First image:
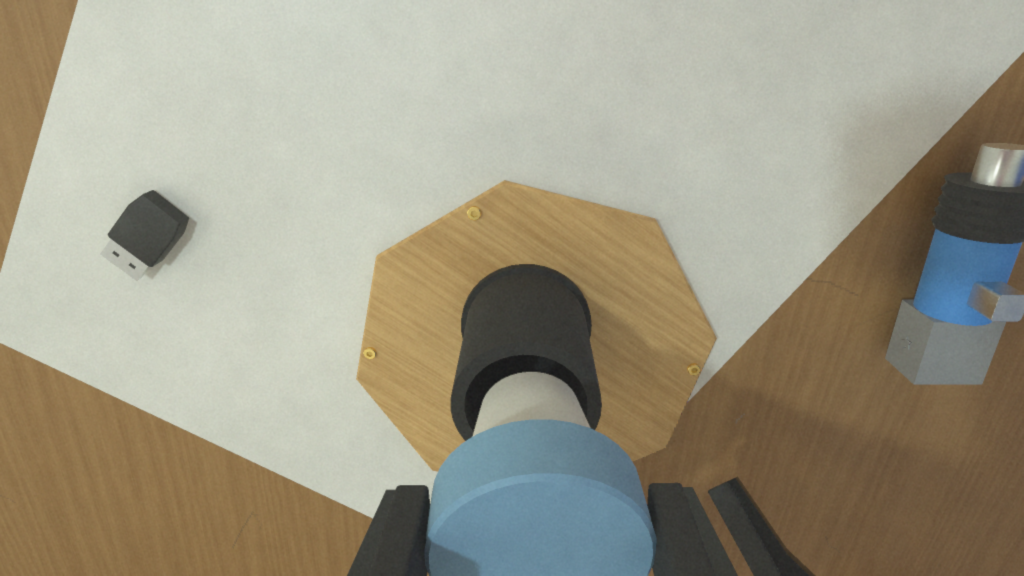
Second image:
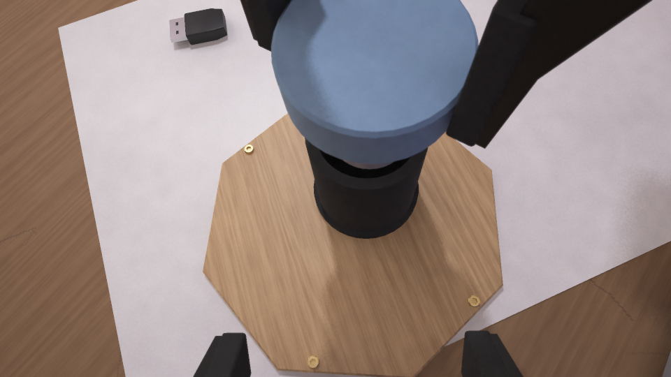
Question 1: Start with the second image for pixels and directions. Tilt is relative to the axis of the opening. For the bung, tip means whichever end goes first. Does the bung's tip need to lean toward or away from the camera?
It needs to lean toward the camera.
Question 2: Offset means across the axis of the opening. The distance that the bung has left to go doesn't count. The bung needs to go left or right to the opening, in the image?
Left
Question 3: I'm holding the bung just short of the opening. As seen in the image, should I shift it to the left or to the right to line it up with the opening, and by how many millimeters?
To the left, 0.9 mm
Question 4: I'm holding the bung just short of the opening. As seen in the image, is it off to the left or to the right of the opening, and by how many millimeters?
To the right, 0.9 mm
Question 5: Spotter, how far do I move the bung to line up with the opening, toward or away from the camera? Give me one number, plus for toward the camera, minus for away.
-0.7 mm
